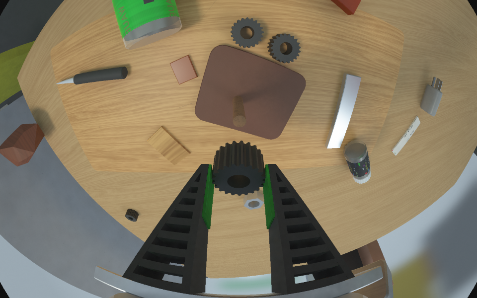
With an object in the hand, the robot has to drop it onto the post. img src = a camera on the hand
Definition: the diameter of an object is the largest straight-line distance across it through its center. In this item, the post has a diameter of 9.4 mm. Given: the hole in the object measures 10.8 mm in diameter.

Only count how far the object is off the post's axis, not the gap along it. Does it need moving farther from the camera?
No.
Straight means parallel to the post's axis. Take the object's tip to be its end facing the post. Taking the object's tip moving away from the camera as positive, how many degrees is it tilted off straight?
-7°
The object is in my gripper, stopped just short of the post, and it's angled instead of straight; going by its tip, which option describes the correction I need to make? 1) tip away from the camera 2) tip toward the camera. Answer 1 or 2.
1
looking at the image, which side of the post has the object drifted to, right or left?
left
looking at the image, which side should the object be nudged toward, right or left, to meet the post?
right
